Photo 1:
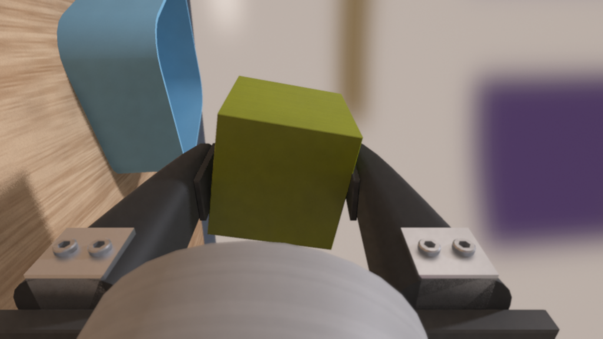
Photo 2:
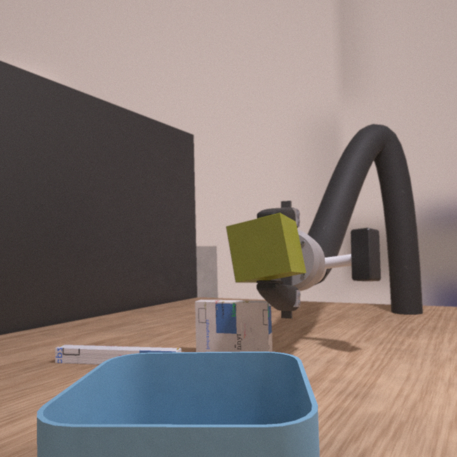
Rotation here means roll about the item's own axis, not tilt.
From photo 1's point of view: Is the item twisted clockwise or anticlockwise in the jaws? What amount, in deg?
Clockwise, 11°
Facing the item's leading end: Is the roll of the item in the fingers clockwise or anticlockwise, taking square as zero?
Anticlockwise
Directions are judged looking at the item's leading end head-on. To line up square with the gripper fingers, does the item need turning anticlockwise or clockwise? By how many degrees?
Clockwise, 11°
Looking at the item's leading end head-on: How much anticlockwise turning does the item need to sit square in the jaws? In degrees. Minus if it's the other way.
-11
